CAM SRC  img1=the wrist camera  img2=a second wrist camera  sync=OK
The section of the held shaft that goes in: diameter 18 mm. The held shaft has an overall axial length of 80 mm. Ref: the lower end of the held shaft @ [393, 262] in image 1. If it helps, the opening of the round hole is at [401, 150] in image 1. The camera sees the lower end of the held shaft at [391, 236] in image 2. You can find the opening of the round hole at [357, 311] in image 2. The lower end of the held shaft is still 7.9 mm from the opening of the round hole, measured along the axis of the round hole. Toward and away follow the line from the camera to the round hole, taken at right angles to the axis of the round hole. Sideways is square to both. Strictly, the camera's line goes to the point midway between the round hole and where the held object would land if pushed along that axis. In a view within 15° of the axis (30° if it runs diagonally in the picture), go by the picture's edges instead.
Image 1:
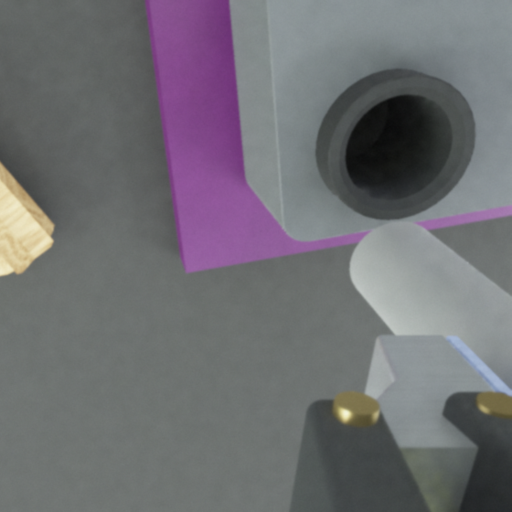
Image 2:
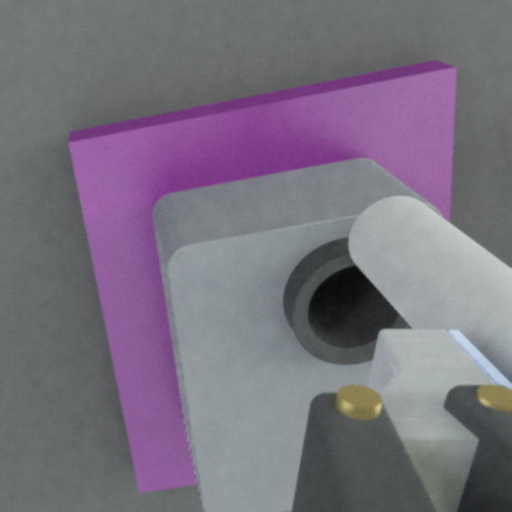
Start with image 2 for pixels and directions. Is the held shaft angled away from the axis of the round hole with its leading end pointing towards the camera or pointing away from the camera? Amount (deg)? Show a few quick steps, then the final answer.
If it were straight, the held shaft would be seen about 31° from end-on
It's seen about 31° from end-on
Its rear end leans 31 - 31 = 0°
Answer: 0°
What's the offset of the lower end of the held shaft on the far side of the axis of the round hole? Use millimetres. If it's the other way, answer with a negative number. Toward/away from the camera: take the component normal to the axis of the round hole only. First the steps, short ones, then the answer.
Image 2: leading end at [391, 236], round hole at [357, 311]
Image 1: leading end at [393, 262], round hole at [401, 150]
Let g be the gap along the axis, d the offset away from image 2's camera, and s the offset to the right in image 2
s ≈ 15.8 mm
In image 2 it looks -9.1 mm out along the axis: 0.55 g + 0.83 d - 0.06 s = -9.1
In image 1 it looks 11.9 mm out along the axis: 0.45 g - 0.85 d - 0.28 s = 11.9
Solving: g = 7.9 mm, d = -15.0 mm
Answer: -15.0
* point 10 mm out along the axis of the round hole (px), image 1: [422, 162]
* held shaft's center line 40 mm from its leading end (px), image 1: [485, 351]
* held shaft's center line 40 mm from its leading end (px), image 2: [486, 324]
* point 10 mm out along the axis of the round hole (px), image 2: [372, 331]
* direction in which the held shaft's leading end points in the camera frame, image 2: [-0.01, -0.47, 0.88]
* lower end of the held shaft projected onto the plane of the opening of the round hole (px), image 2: [377, 224]
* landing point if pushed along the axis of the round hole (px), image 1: [379, 249]
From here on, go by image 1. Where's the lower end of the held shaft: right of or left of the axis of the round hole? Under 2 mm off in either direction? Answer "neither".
neither
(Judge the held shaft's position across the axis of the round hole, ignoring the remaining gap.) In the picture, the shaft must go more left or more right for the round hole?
More right
